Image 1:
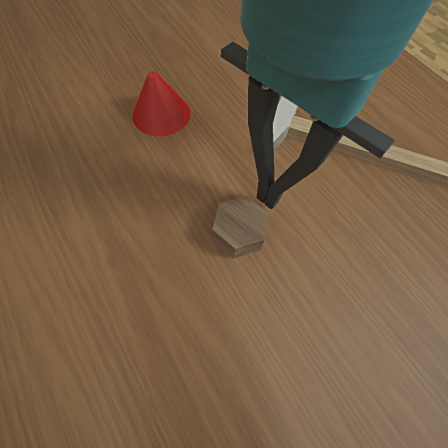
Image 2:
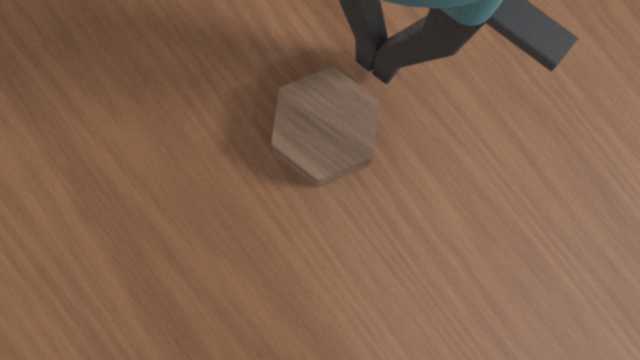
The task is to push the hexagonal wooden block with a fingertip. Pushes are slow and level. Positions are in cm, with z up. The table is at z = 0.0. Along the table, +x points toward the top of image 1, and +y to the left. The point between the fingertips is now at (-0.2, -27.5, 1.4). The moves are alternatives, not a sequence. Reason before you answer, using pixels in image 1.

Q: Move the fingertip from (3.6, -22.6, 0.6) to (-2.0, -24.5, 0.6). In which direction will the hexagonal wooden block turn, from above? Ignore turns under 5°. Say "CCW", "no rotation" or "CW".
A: Center of mass: (240, 227)
Path: (216, 170) to (235, 220)
The line of the push goes through the center of mass.
That leaves almost no lever to turn it.
Answer: no rotation

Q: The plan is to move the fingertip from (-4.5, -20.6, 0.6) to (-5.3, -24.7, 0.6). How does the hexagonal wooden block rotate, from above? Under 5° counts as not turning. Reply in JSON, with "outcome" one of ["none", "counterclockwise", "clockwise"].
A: Center of mass: (240, 227)
Path: (193, 244) to (237, 253)
Looking along the push, its line passes 2.3 cm right of the center of mass.
Pushing on the right turns it counterclockwise.
Answer: {"outcome": "counterclockwise"}
